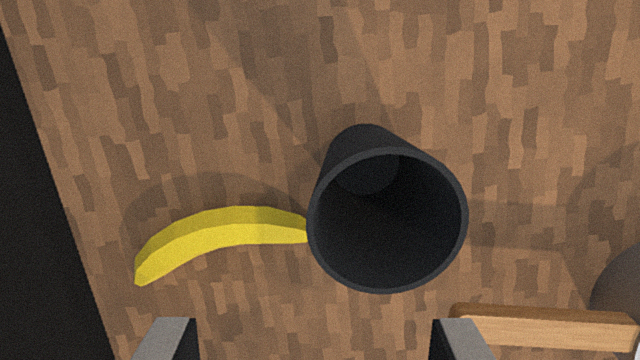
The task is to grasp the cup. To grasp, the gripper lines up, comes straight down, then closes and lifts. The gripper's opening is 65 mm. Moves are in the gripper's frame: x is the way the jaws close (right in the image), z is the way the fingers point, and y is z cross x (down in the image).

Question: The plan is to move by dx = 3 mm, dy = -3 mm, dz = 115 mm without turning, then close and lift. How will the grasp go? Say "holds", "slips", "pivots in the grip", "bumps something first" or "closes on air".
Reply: holds

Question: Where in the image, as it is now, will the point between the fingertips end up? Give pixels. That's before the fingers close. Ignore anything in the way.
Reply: (320, 191)

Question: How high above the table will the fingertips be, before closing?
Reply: 74 mm

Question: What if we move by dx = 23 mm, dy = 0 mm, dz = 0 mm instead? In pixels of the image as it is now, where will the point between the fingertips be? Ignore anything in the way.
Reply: (393, 349)

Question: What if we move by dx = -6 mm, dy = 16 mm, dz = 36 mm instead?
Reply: (299, 315)
